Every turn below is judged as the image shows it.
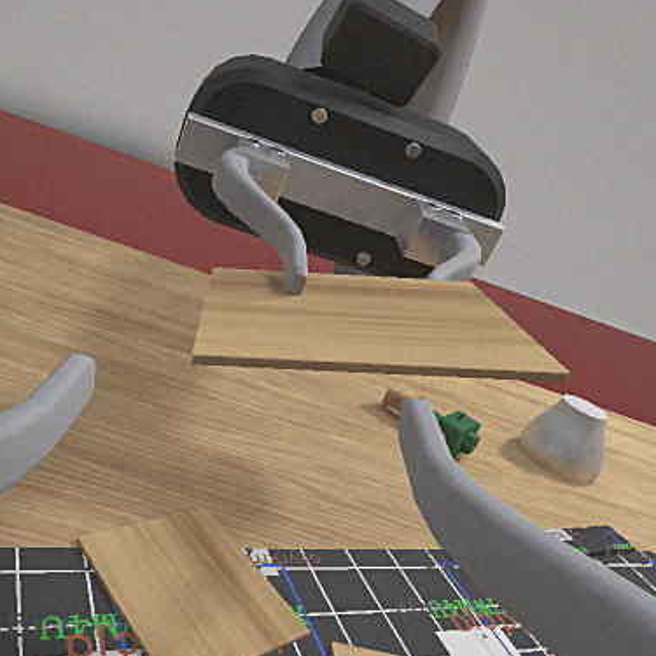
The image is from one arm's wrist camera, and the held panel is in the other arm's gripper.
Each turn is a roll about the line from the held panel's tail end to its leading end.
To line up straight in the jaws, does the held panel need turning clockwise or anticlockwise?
clockwise
